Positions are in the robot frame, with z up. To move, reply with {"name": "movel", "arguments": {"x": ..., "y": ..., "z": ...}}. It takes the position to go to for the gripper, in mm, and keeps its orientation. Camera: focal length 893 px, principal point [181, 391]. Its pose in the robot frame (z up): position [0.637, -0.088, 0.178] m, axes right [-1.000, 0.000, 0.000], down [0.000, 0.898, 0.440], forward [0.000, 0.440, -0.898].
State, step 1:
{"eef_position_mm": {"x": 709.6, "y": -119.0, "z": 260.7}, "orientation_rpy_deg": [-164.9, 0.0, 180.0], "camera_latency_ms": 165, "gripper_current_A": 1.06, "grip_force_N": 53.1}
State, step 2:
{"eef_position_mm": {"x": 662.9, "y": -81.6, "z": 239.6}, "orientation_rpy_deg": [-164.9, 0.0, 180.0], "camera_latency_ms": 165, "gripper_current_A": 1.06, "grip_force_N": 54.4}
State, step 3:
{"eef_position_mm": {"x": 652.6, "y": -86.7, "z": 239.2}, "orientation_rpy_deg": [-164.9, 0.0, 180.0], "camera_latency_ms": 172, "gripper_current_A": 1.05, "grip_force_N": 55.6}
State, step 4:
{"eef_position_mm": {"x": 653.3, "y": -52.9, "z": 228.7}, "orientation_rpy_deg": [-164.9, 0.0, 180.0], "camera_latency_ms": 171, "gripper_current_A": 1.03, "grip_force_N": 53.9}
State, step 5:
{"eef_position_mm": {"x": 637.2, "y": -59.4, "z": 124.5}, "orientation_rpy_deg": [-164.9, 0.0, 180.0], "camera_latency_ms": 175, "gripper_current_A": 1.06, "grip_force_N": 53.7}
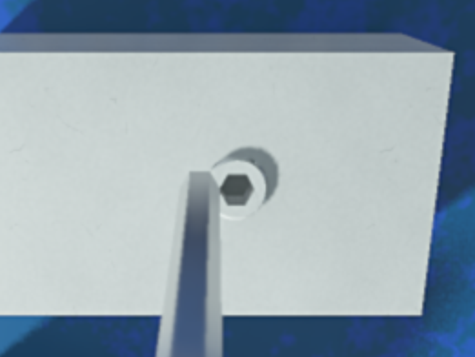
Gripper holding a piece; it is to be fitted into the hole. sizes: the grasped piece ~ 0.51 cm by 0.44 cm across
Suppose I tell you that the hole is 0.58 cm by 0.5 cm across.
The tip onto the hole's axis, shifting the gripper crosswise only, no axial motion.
{"name": "movel", "arguments": {"x": 630.8, "y": -52.8, "z": 124.5}}
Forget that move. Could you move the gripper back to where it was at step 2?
{"name": "movel", "arguments": {"x": 662.9, "y": -81.6, "z": 239.6}}
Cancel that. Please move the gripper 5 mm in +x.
{"name": "movel", "arguments": {"x": 642.2, "y": -59.4, "z": 124.5}}
